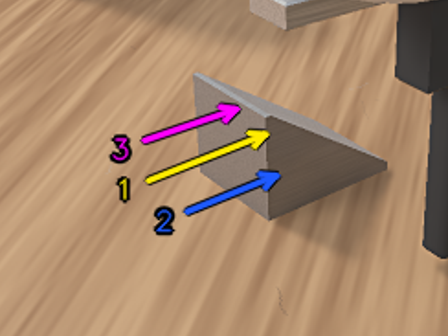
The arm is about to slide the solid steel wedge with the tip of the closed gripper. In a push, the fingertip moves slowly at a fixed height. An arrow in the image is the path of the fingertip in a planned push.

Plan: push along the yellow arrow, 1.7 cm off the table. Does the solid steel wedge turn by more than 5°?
No.
